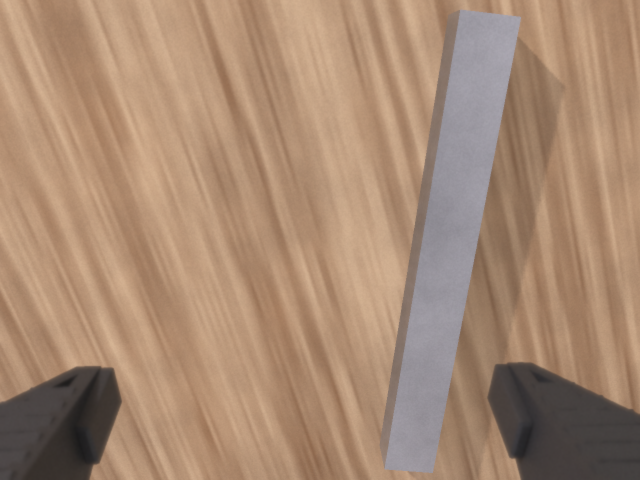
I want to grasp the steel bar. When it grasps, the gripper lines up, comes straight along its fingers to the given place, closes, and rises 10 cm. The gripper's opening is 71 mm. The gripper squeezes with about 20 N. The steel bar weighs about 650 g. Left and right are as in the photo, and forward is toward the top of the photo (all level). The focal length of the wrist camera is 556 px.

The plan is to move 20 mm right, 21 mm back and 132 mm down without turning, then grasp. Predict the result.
A finger hits the steel bar on the way in.

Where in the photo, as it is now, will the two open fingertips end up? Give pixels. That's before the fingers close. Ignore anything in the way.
[268, 264] and [433, 263]
